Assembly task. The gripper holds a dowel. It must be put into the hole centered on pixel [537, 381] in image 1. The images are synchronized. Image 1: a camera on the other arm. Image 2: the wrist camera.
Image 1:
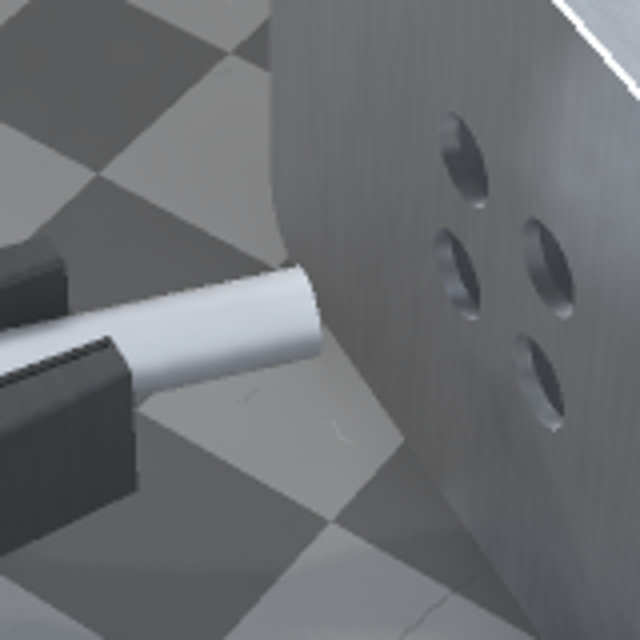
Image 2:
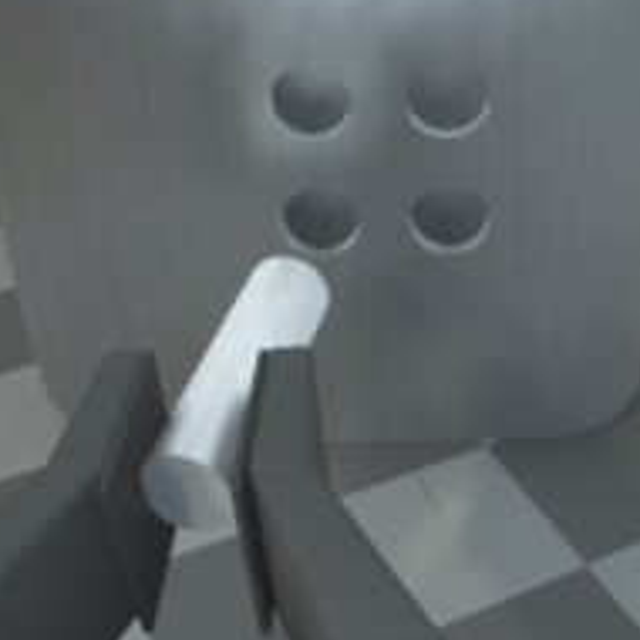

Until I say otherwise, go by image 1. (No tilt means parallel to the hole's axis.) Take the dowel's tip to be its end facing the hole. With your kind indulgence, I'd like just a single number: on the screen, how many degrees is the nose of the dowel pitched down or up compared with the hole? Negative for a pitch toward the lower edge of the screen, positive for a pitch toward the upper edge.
-8°
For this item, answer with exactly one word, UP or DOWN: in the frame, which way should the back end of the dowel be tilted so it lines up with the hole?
DOWN
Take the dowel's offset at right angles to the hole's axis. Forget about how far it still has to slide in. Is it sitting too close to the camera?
No
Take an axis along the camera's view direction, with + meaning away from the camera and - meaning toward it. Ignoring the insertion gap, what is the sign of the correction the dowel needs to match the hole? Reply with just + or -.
-
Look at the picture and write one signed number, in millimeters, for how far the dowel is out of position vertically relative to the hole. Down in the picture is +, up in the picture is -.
-15.8 mm
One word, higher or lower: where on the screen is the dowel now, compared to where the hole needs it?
higher
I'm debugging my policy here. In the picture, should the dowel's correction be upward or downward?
Downward
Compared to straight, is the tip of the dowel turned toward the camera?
Yes
